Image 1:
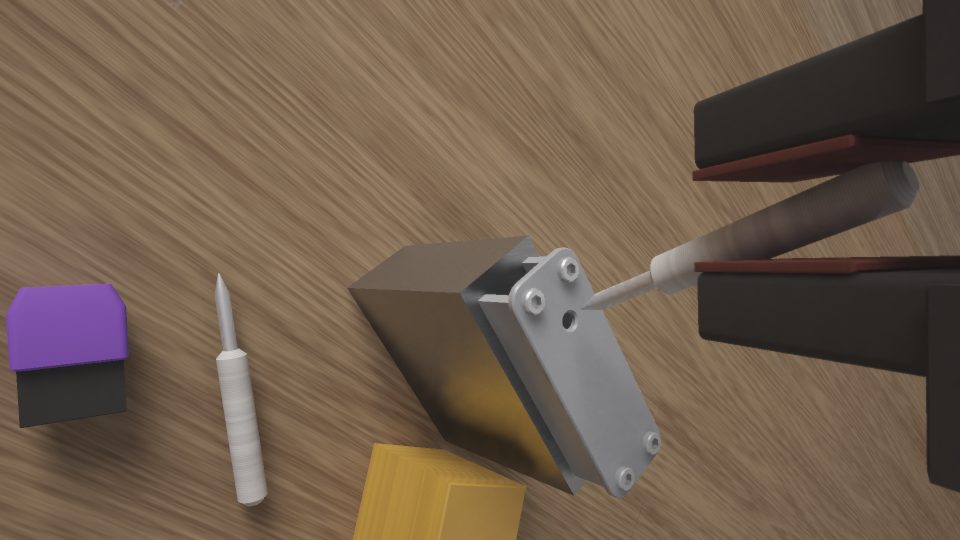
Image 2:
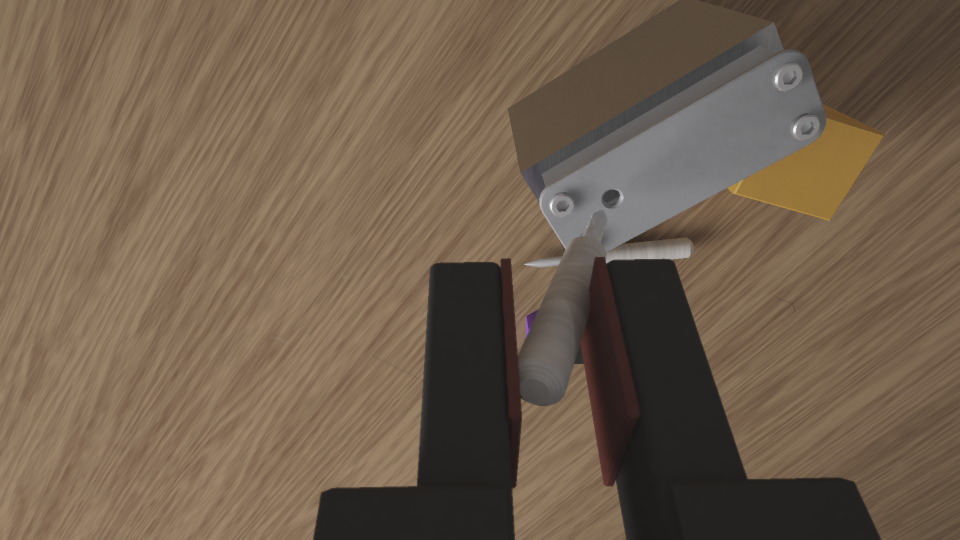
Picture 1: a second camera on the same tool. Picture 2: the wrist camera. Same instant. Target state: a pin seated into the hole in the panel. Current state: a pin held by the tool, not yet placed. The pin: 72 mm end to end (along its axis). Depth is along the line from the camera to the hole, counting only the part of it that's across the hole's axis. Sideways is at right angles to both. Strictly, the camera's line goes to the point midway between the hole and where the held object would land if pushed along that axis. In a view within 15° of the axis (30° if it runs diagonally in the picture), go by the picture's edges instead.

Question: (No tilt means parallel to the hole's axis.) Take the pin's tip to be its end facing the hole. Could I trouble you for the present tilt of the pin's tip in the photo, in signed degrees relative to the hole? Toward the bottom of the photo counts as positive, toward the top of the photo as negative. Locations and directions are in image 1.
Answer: +19°

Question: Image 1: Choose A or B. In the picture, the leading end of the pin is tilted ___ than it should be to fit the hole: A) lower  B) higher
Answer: A

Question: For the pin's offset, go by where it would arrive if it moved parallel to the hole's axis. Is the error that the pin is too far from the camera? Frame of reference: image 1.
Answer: No

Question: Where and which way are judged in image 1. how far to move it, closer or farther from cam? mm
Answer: farther, 1.5 mm

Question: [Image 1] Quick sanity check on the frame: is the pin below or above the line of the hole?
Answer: Above

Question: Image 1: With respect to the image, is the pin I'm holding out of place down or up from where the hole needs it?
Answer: up
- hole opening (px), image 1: (570, 321)
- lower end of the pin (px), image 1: (581, 308)
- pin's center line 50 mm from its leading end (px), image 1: (775, 230)
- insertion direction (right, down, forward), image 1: [-0.59, 0.00, 0.81]
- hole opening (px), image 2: (612, 198)
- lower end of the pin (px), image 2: (602, 210)
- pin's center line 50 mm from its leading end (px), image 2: (563, 315)
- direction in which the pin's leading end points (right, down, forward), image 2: [0.31, -0.47, 0.83]
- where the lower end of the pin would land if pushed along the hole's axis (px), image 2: (598, 202)
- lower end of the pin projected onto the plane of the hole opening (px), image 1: (566, 307)
